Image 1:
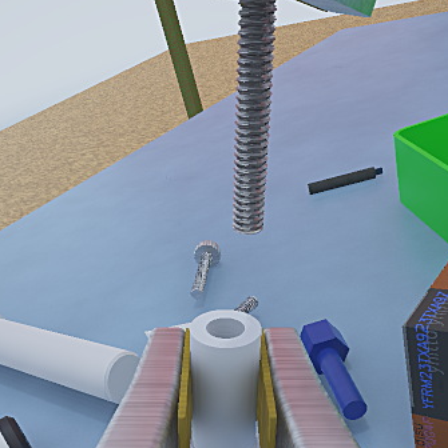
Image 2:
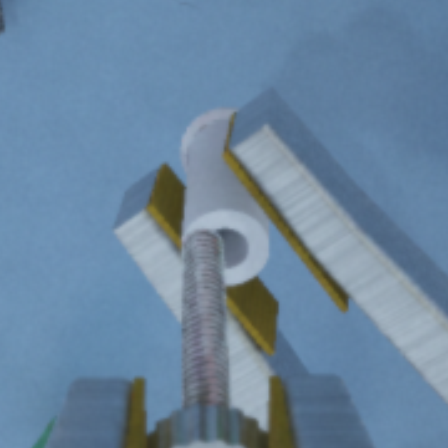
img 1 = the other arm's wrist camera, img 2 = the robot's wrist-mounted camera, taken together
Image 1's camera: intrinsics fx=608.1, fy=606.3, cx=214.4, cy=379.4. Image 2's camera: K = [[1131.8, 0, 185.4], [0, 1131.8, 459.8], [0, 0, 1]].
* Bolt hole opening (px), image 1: (225, 327)
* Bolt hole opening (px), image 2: (225, 248)

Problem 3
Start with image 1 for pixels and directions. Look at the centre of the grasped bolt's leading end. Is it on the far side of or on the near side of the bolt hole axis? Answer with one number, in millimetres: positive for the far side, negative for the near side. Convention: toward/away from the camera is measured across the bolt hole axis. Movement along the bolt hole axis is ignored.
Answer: 10.4

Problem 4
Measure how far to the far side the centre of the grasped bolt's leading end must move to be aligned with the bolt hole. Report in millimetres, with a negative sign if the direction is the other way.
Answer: -10.4

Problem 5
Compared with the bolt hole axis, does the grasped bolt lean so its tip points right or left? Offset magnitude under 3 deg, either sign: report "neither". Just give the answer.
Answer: neither

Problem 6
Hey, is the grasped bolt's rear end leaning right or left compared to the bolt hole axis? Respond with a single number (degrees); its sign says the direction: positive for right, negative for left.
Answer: 1
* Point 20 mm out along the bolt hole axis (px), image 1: (226, 228)
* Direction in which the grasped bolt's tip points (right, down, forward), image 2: [0.00, -0.72, 0.69]
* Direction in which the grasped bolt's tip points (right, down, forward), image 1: [-0.01, 0.76, 0.65]
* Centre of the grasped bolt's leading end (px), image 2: (202, 244)
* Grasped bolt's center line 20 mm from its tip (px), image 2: (204, 337)
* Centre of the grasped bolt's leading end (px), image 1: (247, 228)
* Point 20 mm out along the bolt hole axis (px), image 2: (223, 326)

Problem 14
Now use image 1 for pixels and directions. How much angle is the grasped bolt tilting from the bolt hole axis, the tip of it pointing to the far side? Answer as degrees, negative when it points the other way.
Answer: 4

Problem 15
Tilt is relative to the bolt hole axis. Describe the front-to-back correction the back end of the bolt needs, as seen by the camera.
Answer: Leaning away from the camera
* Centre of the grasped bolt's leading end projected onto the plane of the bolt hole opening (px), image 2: (205, 187)
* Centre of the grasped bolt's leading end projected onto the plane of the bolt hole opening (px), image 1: (245, 301)

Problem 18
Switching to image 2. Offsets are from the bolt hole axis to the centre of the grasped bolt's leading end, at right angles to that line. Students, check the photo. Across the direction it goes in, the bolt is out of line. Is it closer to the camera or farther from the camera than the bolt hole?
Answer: Closer

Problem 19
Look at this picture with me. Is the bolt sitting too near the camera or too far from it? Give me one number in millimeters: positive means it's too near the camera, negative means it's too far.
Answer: +10.6 mm
